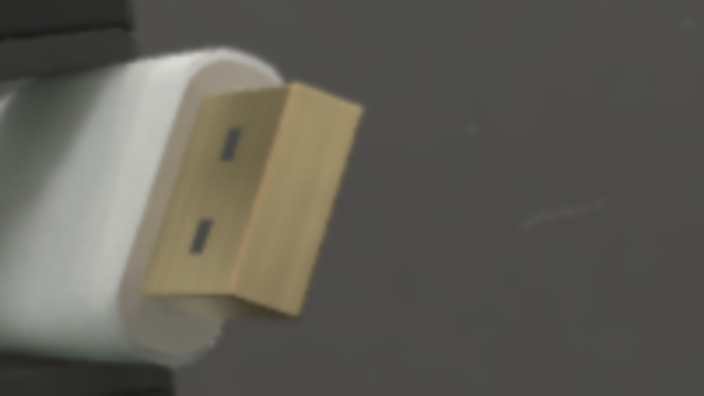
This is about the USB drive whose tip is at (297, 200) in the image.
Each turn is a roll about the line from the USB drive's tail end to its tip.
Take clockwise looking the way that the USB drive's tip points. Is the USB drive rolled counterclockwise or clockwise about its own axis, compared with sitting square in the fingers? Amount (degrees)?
Counterclockwise, 26°
